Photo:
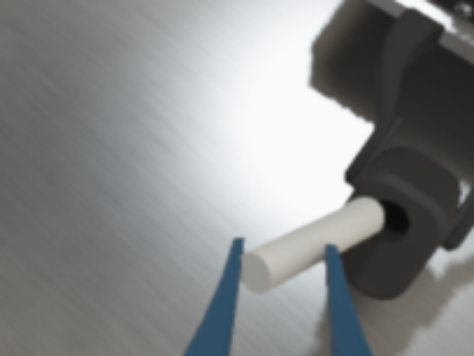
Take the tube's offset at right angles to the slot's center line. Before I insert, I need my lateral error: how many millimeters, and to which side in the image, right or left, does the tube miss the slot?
3.7 mm, left
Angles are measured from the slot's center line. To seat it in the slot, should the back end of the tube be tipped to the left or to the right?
right
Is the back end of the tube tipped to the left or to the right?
left
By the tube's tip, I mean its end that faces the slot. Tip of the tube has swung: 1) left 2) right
2
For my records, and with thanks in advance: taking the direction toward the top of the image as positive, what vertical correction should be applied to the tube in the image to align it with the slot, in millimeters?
-3.0 mm
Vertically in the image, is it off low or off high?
High
